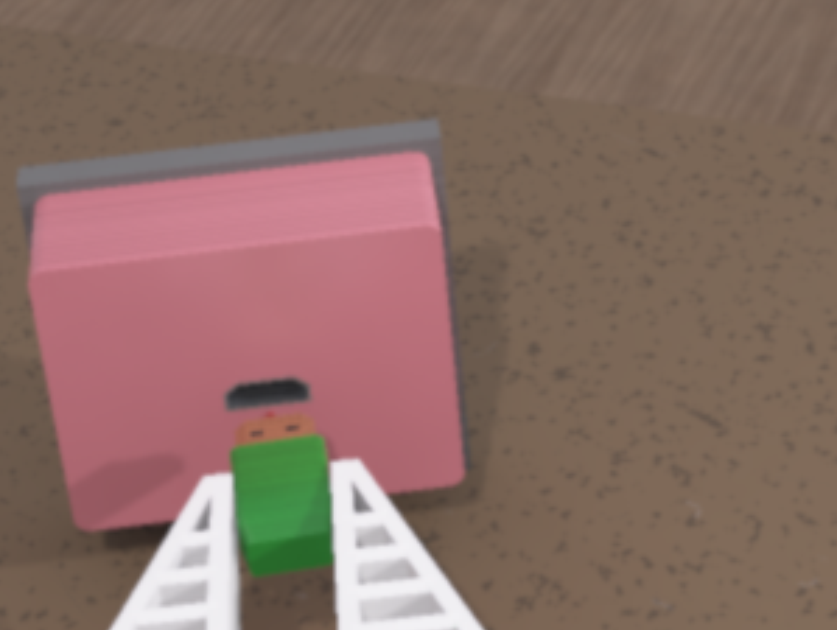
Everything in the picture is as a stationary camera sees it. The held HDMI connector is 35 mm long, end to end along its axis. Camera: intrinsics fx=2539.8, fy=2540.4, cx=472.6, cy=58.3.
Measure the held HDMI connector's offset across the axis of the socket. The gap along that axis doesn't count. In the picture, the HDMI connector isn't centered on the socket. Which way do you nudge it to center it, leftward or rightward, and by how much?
Leftward, 0.9 mm
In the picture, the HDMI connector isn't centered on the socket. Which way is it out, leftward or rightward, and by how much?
Rightward, 0.9 mm
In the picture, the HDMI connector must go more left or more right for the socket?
More left
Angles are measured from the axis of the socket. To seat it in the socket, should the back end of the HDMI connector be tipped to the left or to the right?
left
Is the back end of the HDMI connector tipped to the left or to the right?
right
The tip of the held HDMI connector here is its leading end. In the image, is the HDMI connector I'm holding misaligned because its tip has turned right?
No
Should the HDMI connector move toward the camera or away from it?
away
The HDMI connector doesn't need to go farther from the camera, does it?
Yes, it does.
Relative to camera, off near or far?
Near
